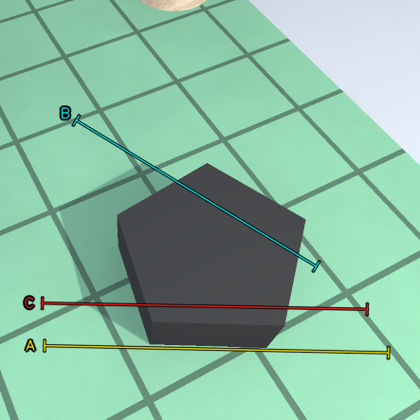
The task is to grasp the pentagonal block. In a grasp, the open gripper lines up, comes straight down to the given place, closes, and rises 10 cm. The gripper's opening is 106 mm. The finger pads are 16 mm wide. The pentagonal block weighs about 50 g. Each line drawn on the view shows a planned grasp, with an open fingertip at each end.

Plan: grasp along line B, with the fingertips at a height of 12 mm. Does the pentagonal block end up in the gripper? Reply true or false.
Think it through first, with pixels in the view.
Open fingertips: (76, 120) and (316, 266)
Way in: clear.
The fingers overlap it by 10 mm from their tips.
Width at the pads: 45 mm
Once gripped, the pads press on it about 20° from head-on.
Weight: about 50 g
Center of mass: (208, 259), 21 mm horizontally from the middle of where it's gripped
The pads can hold that.
Answer: true
